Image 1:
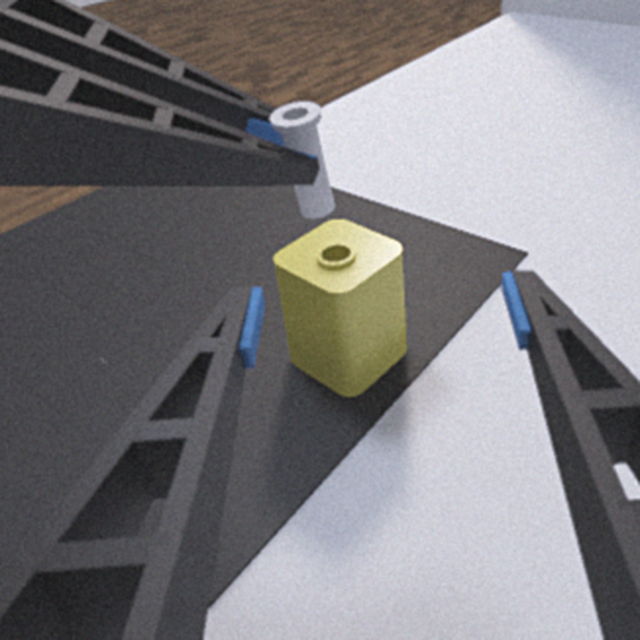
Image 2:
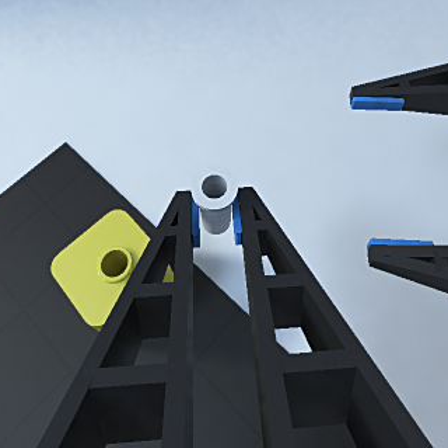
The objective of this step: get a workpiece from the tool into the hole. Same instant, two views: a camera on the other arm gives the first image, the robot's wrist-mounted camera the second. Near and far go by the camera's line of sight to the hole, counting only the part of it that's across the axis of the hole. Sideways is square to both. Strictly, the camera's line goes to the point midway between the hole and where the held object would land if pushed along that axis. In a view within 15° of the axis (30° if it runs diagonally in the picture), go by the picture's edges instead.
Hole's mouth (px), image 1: (335, 253)
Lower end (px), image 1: (317, 208)
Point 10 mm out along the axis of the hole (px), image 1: (333, 229)
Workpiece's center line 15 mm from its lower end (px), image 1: (306, 160)
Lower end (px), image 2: (216, 220)
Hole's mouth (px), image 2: (114, 263)
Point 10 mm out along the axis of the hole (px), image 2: (107, 255)
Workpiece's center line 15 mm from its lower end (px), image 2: (215, 203)
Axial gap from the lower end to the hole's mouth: 45.4 mm
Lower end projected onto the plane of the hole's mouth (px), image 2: (226, 265)
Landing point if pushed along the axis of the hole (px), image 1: (334, 339)

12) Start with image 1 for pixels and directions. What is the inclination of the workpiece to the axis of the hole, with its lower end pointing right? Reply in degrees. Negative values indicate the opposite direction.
+5

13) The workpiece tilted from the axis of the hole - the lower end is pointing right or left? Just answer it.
Right

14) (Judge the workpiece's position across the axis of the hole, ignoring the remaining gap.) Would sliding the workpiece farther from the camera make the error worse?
No

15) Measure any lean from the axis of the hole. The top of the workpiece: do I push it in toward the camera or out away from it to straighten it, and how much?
Out away from the camera, 4 degrees

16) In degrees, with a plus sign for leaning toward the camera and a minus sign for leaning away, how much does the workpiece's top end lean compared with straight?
+4°

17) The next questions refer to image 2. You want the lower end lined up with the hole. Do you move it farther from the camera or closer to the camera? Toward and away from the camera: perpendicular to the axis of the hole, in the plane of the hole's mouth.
Farther

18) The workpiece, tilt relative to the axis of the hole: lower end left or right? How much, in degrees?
1° left
